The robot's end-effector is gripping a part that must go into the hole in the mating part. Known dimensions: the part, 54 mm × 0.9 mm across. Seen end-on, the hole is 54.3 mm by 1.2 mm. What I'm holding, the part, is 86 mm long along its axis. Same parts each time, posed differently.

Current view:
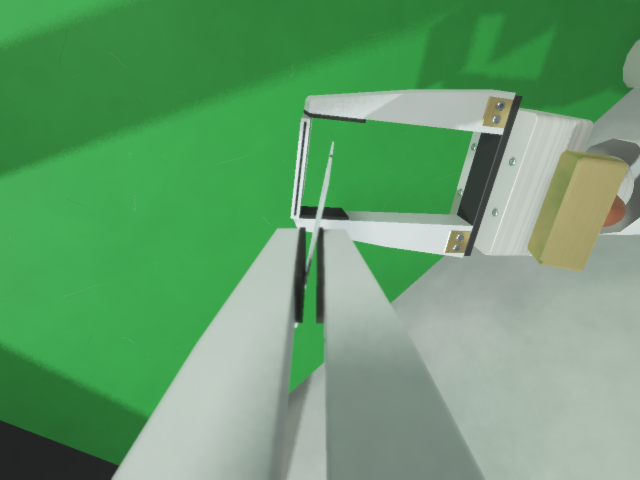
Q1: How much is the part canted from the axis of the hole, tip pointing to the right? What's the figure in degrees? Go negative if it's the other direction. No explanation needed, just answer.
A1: 2

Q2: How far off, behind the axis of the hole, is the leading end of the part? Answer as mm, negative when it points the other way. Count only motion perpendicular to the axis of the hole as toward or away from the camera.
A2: 5.3

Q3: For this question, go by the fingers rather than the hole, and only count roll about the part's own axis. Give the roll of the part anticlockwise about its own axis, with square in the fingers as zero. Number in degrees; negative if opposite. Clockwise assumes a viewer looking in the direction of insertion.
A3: -11

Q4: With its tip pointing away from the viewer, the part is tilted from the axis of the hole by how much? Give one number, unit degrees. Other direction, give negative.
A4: 1
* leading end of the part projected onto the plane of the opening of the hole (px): (322, 184)

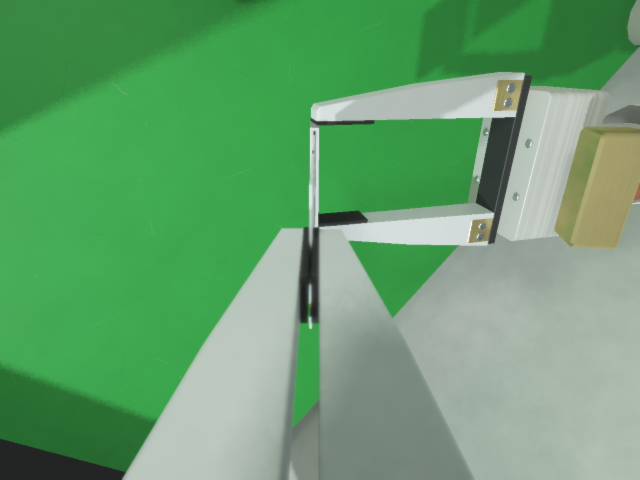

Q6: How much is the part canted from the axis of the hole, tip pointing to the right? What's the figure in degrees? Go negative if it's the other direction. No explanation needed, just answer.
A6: 0

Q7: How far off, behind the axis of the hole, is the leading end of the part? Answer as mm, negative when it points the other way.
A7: 0.0

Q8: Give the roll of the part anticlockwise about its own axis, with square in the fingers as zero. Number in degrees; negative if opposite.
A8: 0

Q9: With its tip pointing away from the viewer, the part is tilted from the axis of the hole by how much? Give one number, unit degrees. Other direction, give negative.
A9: 0
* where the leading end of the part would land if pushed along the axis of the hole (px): (314, 180)

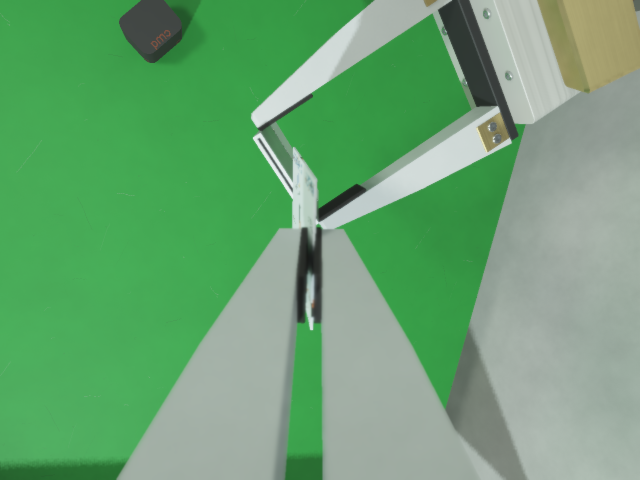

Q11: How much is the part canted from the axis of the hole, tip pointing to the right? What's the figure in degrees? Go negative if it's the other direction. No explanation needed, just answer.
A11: -7

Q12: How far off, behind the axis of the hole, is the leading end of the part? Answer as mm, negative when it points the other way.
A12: 6.7

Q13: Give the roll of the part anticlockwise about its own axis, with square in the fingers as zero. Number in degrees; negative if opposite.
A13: -1

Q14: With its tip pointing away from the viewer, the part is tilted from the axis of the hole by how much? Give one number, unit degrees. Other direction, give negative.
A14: 7
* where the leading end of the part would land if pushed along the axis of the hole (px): (293, 196)

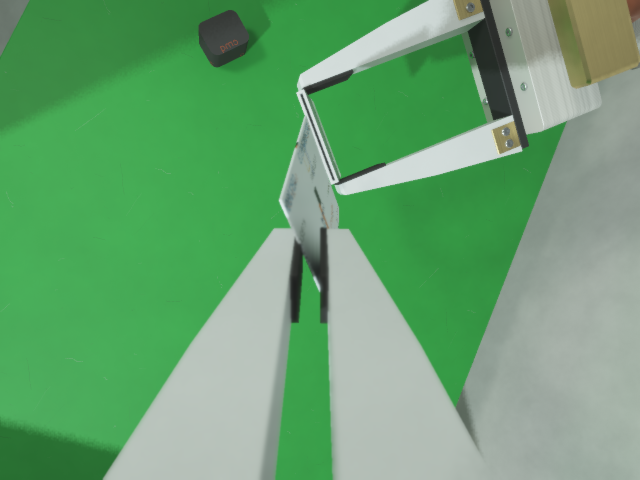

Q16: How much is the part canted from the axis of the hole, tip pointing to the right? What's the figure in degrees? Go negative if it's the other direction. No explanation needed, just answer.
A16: -1

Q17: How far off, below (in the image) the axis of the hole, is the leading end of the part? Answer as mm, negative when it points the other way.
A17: 14.9

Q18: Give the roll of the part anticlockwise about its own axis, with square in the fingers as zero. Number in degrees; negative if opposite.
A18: 19

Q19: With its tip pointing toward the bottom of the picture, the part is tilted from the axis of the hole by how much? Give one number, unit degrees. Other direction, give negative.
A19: -21
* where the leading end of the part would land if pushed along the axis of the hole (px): (327, 163)

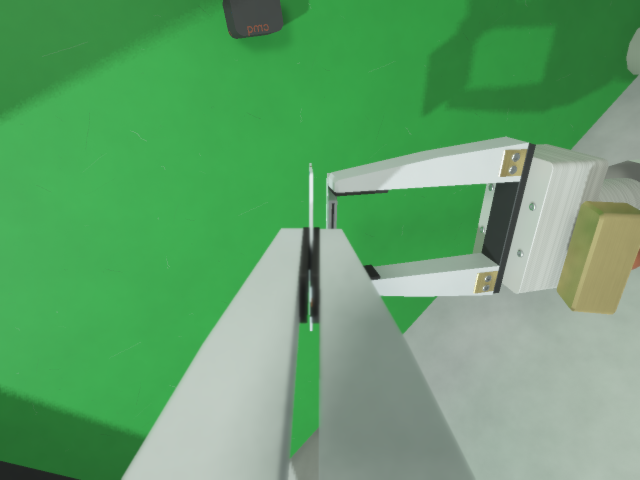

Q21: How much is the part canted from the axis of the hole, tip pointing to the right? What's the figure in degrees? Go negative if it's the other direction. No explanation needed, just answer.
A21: -2

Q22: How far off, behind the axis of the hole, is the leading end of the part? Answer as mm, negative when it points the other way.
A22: -25.4

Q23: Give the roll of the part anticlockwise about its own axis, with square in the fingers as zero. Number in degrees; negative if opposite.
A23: 0

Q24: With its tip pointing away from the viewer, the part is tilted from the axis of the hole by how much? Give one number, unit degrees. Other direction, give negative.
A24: 11
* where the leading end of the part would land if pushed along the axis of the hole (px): (310, 206)

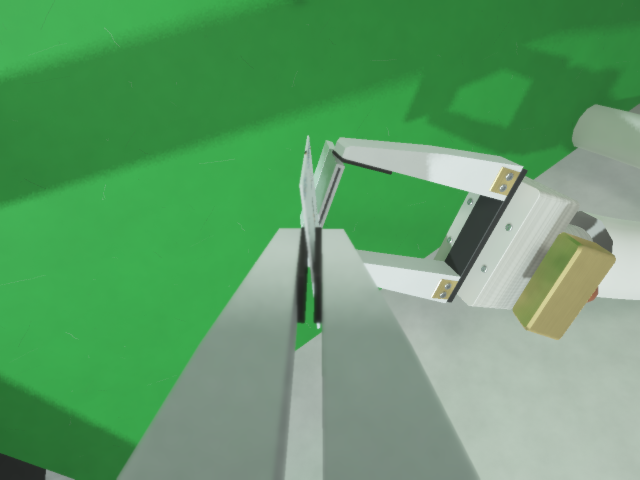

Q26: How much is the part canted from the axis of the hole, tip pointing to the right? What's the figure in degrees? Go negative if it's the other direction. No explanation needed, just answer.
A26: 4

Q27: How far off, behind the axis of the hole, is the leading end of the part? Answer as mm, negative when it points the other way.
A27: -17.2

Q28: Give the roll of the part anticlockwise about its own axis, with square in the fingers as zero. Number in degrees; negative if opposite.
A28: 6

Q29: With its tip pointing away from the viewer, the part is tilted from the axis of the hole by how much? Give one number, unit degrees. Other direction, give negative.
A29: 2
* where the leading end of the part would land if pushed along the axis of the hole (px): (313, 185)

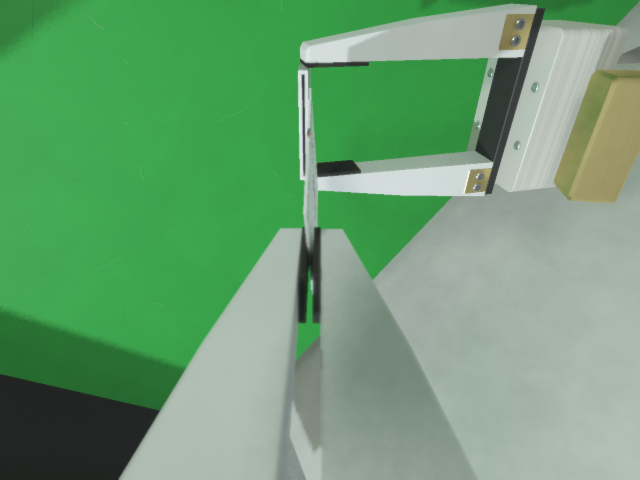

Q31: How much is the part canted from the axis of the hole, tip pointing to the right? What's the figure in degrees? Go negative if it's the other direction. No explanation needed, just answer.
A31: -1

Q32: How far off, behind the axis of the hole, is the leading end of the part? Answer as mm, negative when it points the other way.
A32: 0.6

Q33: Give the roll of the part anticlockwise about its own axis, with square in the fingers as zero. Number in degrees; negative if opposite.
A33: 4

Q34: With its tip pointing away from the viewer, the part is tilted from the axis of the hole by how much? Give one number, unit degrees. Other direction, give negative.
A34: -11
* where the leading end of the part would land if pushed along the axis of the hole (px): (314, 131)

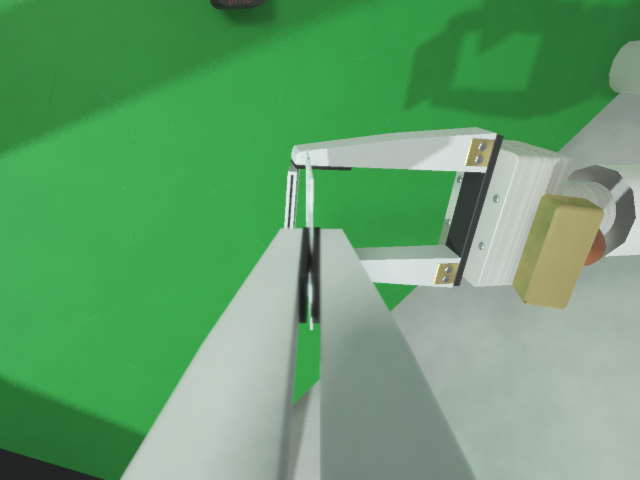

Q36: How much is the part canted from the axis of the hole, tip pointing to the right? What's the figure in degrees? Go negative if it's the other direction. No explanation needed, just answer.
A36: -2

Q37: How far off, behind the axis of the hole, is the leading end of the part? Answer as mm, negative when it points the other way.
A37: -18.0

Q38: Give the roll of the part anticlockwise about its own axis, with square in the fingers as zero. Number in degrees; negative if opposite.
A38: 0

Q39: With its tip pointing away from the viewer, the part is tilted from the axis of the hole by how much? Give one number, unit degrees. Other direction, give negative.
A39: 6
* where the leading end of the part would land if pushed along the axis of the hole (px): (307, 193)
